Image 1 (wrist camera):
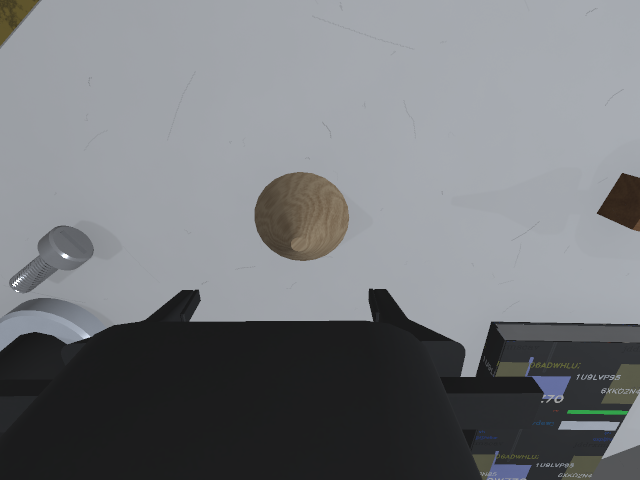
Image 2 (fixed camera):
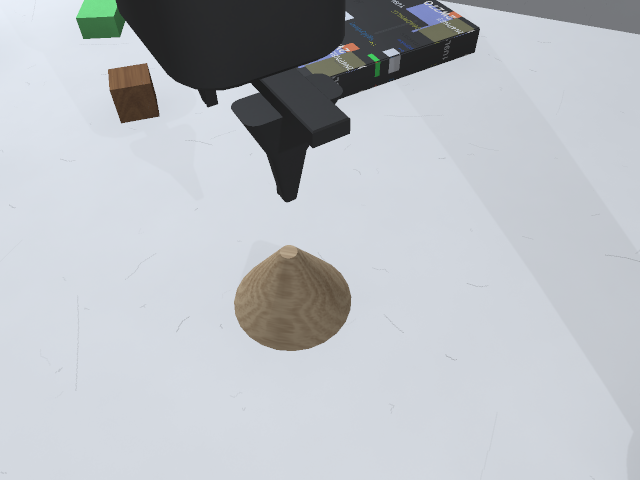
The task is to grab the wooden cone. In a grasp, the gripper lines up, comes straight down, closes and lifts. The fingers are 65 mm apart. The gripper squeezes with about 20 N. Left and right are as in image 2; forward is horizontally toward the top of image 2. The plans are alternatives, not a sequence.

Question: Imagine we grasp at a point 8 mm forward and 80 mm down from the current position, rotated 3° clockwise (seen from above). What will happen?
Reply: The fingers miss it, and close on air.

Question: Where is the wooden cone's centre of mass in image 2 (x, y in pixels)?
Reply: (291, 286)

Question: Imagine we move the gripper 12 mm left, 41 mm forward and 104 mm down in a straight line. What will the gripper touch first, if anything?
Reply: The wooden cone
